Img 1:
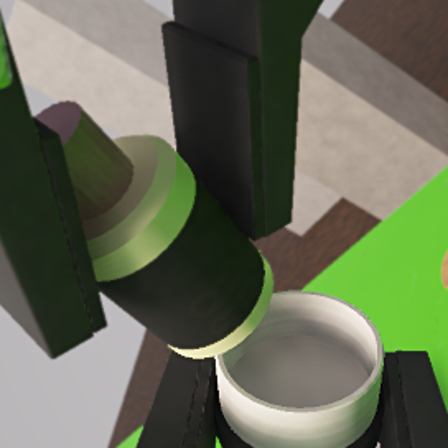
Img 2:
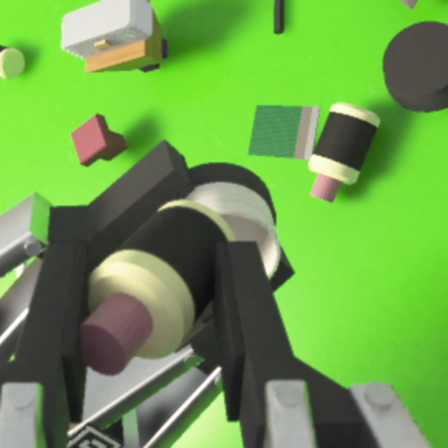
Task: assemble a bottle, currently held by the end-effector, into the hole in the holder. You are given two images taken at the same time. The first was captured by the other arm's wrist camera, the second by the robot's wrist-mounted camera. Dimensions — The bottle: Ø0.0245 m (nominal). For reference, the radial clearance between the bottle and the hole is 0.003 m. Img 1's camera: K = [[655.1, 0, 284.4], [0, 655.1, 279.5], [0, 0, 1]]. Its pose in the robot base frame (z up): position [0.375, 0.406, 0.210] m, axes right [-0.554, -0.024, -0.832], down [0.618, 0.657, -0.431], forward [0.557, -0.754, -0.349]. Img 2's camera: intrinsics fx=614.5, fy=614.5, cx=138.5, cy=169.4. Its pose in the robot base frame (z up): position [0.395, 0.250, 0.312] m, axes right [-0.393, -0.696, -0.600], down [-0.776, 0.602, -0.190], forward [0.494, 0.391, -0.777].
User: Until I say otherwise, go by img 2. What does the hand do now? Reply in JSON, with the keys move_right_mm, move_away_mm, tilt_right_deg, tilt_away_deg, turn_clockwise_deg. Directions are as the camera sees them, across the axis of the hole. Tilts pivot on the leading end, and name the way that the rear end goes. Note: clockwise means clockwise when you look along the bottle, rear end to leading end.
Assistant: {"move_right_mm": 6.6, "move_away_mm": 14.2, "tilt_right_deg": 26, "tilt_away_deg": 13, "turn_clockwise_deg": 0}
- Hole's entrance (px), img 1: (299, 345)
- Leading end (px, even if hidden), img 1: (220, 304)
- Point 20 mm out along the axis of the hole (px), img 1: (301, 267)
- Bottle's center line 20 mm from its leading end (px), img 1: (162, 247)
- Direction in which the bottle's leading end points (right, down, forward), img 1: [0.43, 0.52, 0.74]
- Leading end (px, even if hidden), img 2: (195, 239)
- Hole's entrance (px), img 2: (222, 257)
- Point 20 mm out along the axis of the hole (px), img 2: (230, 309)
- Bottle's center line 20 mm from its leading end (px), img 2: (161, 278)
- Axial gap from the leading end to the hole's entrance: 7.8 mm
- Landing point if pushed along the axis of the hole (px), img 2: (193, 221)
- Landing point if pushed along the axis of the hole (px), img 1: (223, 333)
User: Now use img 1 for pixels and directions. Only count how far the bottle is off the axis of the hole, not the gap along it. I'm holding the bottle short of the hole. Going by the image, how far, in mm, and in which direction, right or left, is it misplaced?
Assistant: 15.0 mm, left
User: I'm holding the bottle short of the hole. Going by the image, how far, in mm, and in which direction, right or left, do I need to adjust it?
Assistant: 15.0 mm, right
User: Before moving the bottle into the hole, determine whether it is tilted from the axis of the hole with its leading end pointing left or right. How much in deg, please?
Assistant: 26 degrees right
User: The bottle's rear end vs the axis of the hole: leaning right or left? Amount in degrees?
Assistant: 26 degrees left
